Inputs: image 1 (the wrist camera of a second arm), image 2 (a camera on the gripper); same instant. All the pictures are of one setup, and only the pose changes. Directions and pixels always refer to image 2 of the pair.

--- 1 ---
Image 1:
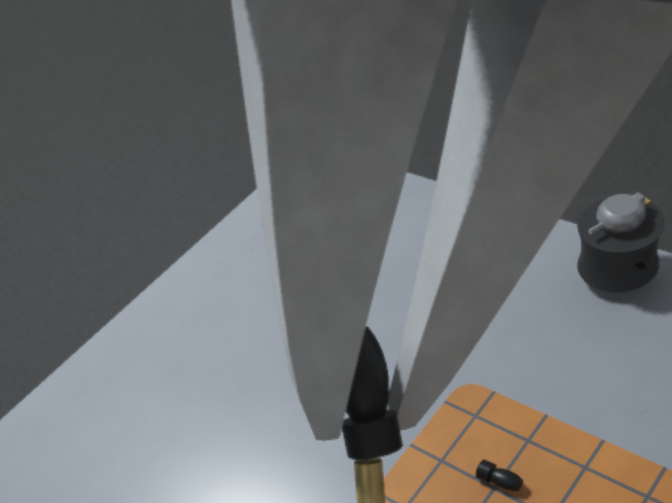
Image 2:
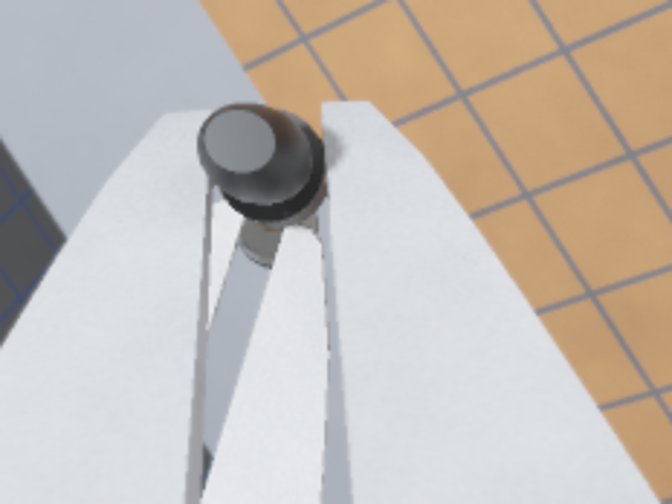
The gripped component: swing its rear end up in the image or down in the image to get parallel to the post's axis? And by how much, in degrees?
0°

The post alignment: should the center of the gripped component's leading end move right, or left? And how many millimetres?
1.9 mm left
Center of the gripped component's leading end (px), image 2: [279, 172]
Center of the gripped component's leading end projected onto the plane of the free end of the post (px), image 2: [279, 174]

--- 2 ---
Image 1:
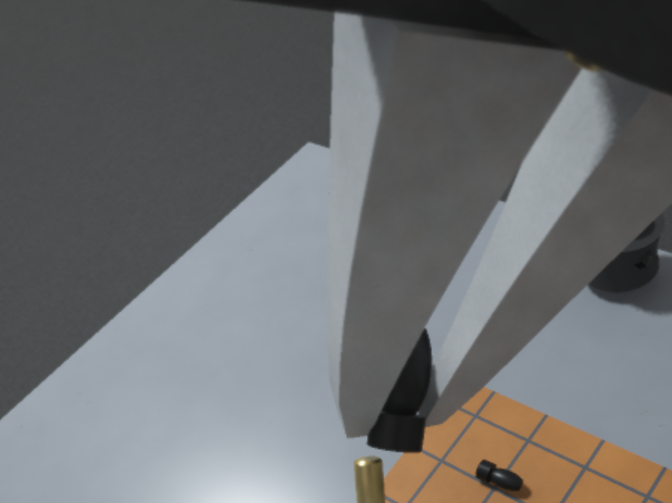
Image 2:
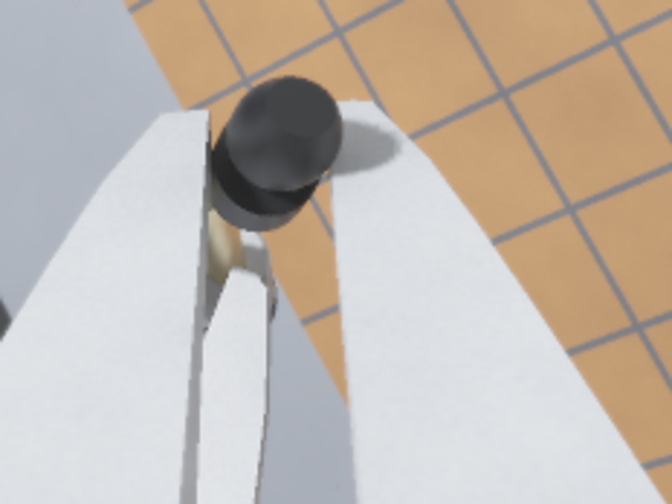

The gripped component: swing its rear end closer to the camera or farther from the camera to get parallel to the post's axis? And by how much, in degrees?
3° farther

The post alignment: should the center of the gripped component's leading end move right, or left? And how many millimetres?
6.6 mm left
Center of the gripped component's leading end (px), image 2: [256, 178]
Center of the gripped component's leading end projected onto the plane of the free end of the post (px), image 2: [257, 181]

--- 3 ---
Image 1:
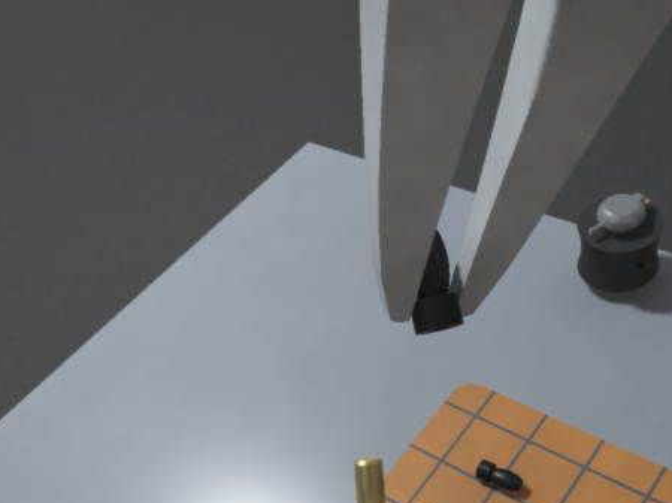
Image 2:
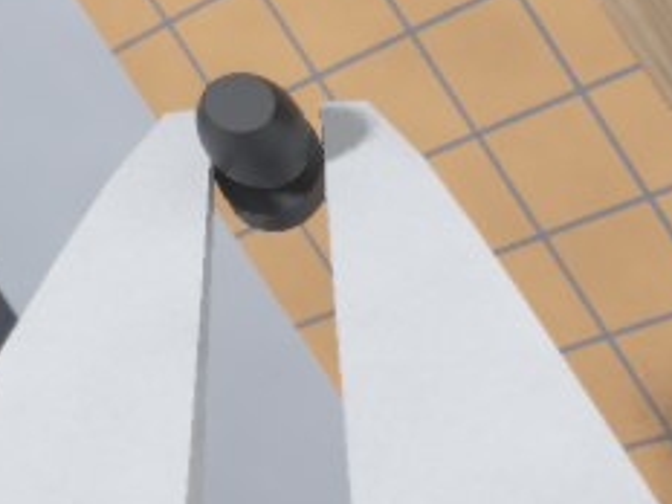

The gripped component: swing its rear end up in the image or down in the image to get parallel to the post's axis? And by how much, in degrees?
9° down

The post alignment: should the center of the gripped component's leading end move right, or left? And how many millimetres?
27.9 mm left
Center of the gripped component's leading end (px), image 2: [276, 178]
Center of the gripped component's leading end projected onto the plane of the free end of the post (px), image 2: [281, 203]

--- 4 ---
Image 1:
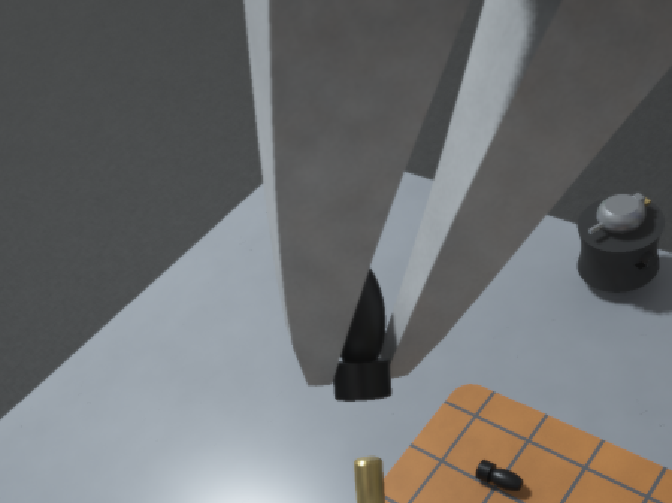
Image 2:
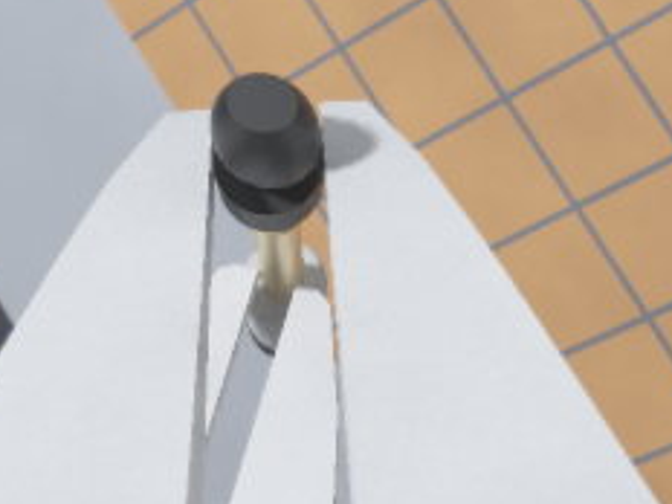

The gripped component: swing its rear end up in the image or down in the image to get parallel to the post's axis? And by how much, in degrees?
0°

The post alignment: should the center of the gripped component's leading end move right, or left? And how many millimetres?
0.0 mm
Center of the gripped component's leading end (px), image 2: [271, 178]
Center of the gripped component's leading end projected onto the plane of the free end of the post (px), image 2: [274, 209]

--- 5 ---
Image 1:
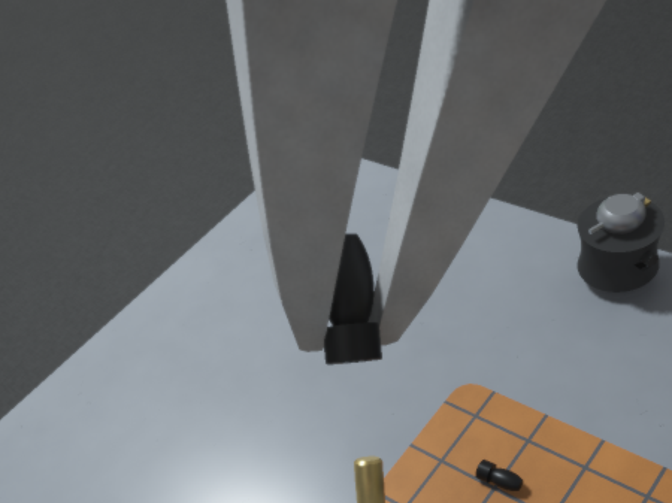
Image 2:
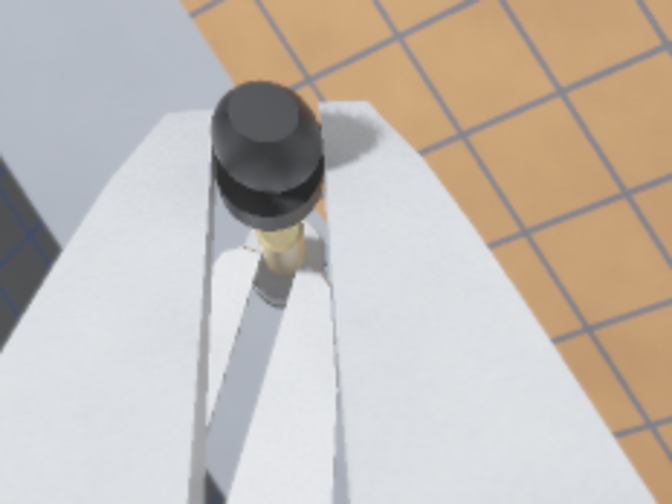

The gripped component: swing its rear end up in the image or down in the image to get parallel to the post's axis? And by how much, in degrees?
6° down

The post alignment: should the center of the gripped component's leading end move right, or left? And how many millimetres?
0.6 mm right
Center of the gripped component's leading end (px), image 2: [271, 177]
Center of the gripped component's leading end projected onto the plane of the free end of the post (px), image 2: [275, 200]

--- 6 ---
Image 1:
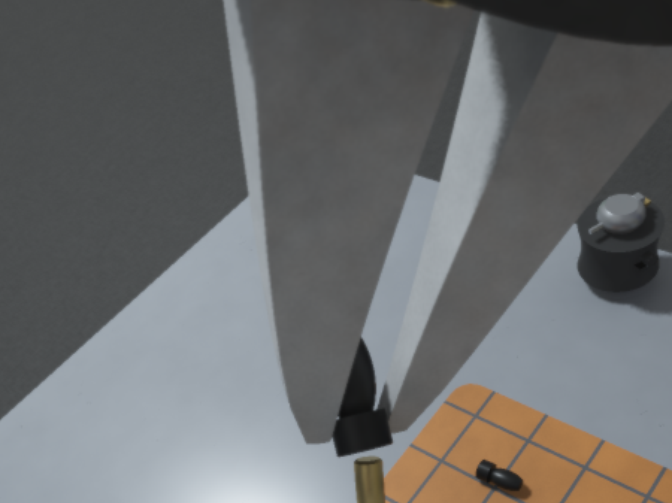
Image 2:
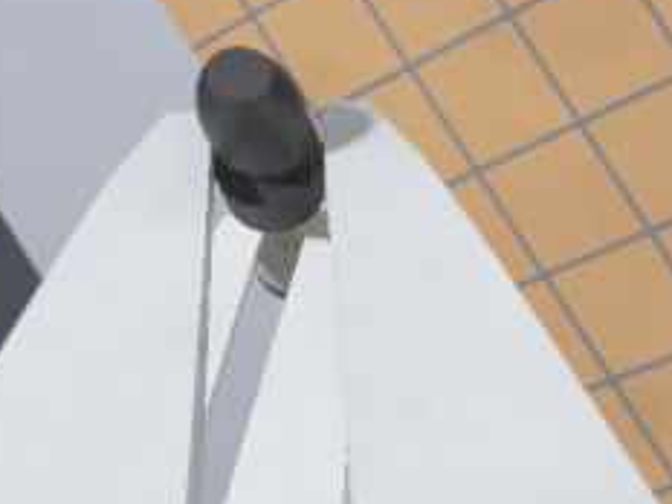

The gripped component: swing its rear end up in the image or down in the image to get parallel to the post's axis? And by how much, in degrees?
12° down

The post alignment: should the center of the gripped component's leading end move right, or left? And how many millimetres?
1.1 mm right
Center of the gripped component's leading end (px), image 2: [276, 182]
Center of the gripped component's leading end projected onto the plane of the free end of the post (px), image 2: [276, 186]
